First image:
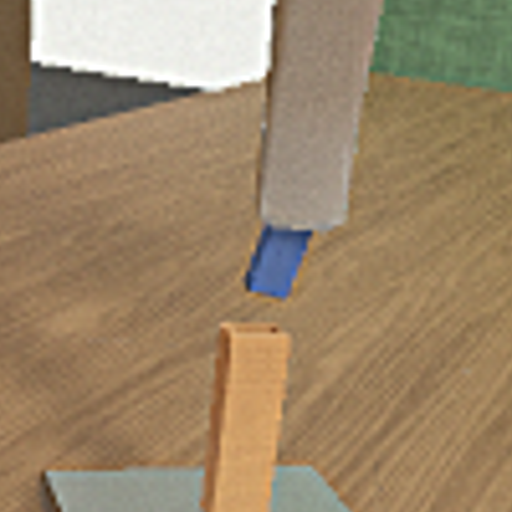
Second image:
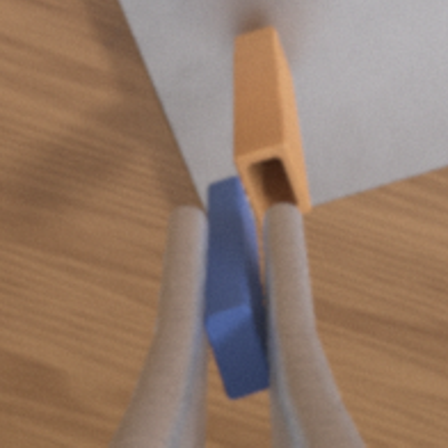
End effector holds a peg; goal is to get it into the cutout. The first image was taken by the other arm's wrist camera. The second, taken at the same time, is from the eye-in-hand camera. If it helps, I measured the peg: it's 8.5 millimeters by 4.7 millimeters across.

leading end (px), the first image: [264, 290]
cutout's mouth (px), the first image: [255, 329]
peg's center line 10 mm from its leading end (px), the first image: [282, 244]
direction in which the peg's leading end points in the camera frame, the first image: [-0.32, 0.88, 0.36]
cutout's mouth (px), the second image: [272, 186]
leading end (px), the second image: [231, 208]
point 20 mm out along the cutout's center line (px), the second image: [280, 292]
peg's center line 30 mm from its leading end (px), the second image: [238, 342]
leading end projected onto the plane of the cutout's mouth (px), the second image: [231, 180]
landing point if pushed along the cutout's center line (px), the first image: [260, 320]
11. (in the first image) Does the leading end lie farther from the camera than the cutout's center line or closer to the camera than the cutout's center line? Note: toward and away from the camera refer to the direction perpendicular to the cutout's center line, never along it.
farther
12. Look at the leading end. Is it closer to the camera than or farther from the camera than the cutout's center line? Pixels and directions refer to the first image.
farther
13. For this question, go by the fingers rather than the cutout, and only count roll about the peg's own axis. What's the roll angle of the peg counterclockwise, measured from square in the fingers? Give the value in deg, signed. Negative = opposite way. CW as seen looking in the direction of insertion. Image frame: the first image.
+16
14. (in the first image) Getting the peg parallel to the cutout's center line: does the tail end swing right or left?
left
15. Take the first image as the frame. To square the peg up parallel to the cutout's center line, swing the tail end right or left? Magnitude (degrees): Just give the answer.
left, 14°
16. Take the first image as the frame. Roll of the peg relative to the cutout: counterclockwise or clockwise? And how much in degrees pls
clockwise, 2°
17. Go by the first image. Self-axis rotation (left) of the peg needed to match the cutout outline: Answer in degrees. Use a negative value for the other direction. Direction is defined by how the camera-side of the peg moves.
-2
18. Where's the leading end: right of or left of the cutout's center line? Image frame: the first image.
right
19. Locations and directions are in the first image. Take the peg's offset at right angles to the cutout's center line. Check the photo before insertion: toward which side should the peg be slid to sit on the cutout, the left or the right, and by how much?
The left, 0.9 mm
